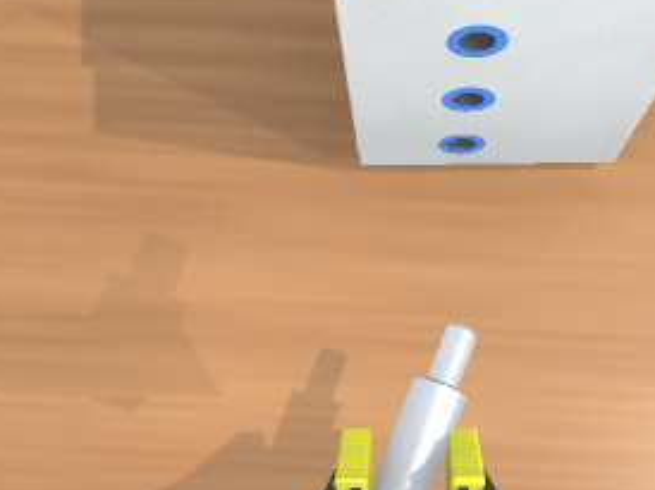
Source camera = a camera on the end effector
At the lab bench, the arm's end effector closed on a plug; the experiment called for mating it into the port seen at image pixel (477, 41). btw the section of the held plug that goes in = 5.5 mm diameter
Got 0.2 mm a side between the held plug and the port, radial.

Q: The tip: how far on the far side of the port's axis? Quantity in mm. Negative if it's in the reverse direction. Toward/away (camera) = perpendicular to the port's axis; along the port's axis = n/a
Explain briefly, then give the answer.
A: Tip at (463, 327), port at (477, 41)
Gap along the axis ≈ 42.6 mm
Pushed straight in, it lands at (460, 81)
Its miss has a component of 38.7 px to the far side
Scale that way ≈ 2.98 px/mm
Offset = 38.7 / 2.98 = 13.0 mm
Final answer: 13.0

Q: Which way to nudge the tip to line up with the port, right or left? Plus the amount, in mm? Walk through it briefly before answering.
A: Tip at (463, 327), port at (477, 41)
Gap along the axis ≈ 42.6 mm
Pushed straight in, it lands at (460, 81)
Its miss has a component of 17.8 px left
Scale that way ≈ 6.1 px/mm
Offset = 17.8 / 6.1 = 2.9 mm
Final answer: right, 2.9 mm

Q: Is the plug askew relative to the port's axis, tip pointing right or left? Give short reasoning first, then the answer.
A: Tip at (463, 327)
20 mm back along its center line: (421, 436)
If it were straight, that would be at (465, 444)
The difference has a component of 43.4 px left
At about 5.86 px/mm, that's 43.4 / 5.86 = 7.4 mm
Its tail end leans asin(7.4 / 20) = 22° that way, so its tip points right
Final answer: right
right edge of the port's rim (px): (496, 40)
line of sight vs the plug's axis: 80°
